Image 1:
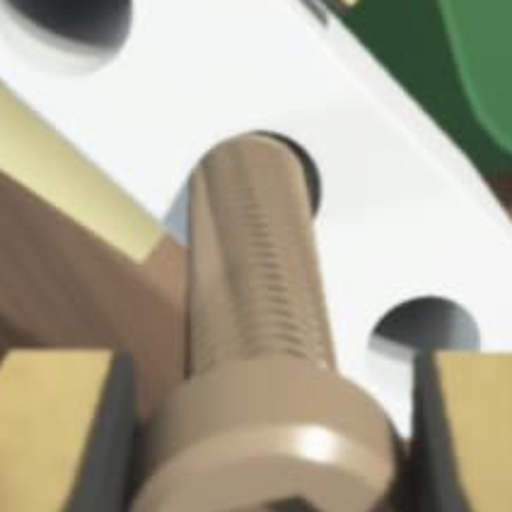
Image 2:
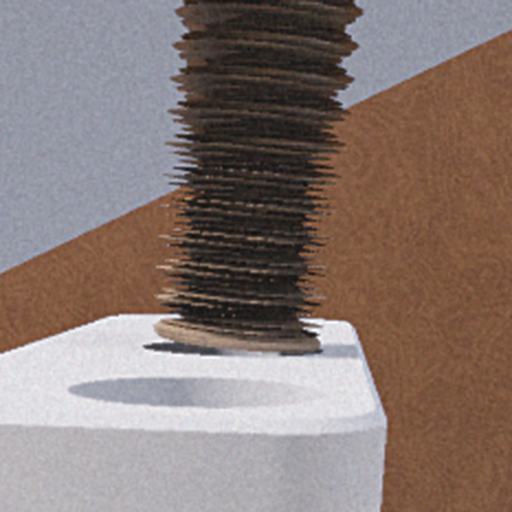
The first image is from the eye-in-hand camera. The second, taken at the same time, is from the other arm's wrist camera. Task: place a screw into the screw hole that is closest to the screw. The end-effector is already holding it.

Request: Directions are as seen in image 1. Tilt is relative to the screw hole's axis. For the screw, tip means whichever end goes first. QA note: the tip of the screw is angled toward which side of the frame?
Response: Right
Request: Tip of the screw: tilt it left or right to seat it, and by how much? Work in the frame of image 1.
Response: Left by 4°
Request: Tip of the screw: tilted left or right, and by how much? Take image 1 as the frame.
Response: Right by 4°
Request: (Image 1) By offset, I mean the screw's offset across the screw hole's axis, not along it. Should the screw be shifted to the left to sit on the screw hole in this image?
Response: No
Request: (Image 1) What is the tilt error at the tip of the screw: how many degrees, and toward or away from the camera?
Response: 2° toward the camera
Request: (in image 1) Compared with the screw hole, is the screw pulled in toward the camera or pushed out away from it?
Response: Pulled in
